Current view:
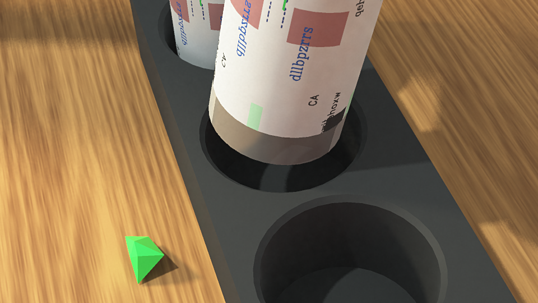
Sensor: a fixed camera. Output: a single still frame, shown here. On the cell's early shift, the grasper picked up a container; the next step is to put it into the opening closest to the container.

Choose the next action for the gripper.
Tilt the container's top 11 degrees left, pivoting on its leading end. Then guide it straight in.

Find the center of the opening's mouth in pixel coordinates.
(283, 128)

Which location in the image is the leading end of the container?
(275, 118)

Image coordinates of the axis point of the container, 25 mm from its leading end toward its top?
(286, 68)

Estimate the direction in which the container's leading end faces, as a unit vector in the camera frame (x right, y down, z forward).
[-0.16, 0.67, 0.72]

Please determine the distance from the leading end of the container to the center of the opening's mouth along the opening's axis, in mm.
6.5

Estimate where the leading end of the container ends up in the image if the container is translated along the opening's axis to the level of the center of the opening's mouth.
(275, 130)

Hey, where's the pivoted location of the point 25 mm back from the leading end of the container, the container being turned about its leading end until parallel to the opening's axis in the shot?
(272, 68)

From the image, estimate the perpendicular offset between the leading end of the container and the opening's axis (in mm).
3.0
